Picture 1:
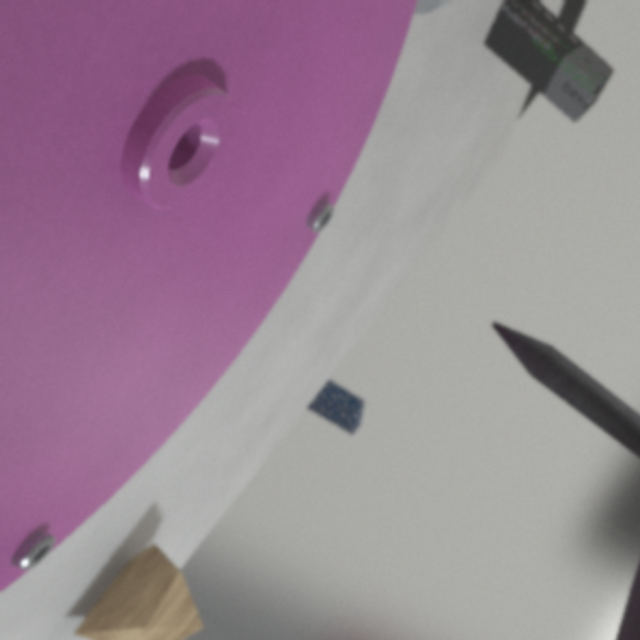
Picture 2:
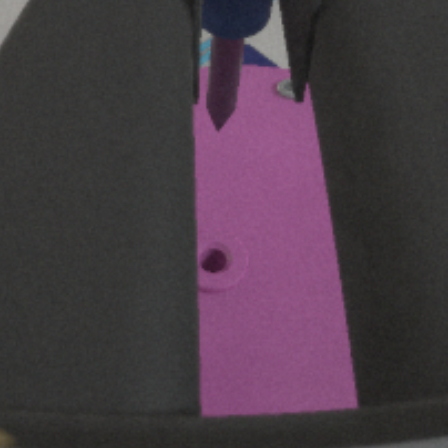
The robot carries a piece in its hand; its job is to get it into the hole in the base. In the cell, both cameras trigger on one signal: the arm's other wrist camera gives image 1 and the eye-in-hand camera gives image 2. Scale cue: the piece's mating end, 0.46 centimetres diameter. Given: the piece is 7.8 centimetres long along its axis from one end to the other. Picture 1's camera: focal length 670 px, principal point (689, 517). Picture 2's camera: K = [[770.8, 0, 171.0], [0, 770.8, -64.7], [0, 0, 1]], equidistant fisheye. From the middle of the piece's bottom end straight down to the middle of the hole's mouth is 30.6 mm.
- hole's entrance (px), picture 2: (213, 257)
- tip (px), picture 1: (492, 323)
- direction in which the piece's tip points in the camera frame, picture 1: [-0.77, -0.58, -0.27]
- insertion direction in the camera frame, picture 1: [-0.78, -0.52, -0.34]
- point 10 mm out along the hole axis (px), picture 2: (215, 230)
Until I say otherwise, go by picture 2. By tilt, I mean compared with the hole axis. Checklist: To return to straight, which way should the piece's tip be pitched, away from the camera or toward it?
The tip should be pitched 5.1° toward the camera.
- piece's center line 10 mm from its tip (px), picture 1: (561, 376)
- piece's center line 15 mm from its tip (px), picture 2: (224, 72)
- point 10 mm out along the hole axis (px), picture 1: (295, 222)
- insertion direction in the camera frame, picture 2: [-0.01, 0.80, 0.61]
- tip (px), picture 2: (218, 129)
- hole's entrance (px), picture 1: (194, 153)
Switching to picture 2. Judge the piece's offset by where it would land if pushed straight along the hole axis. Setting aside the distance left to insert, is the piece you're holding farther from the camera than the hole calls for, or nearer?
Farther
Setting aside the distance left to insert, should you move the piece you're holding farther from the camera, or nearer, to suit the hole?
Nearer
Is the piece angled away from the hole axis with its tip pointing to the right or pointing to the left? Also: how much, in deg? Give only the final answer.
1.1 degrees left
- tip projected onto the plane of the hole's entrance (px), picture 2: (209, 228)
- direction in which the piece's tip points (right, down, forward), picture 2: [-0.02, 0.74, 0.67]
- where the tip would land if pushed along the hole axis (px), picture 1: (234, 141)
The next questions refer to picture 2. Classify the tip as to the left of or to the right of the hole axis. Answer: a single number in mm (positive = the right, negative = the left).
-1.2
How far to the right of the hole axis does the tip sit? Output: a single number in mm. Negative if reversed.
-1.2
